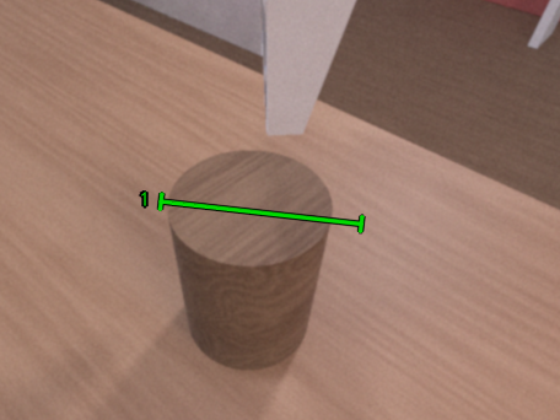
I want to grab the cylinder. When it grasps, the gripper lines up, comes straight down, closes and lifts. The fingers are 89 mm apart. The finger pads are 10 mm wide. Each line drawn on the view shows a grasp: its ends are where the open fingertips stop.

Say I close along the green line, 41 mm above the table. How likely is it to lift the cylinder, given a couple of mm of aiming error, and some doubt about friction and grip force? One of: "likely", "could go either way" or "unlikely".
unlikely
